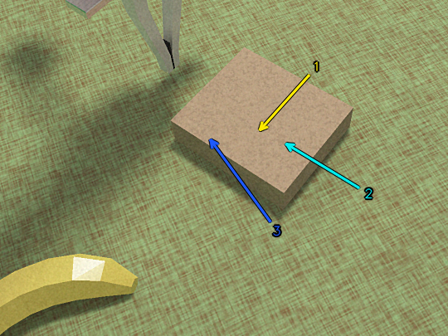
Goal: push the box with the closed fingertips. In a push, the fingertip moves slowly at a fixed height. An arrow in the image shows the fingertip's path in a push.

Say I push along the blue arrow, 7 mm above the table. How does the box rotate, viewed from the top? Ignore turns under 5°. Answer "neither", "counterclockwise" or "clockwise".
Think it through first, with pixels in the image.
The push goes from (270, 221) to (210, 140).
In the image, it goes mostly up.
The center of mass is at (262, 123).
The push's line passes left of the center of mass.
Pushing up, left of the center of mass, turns it clockwise.
Answer: clockwise
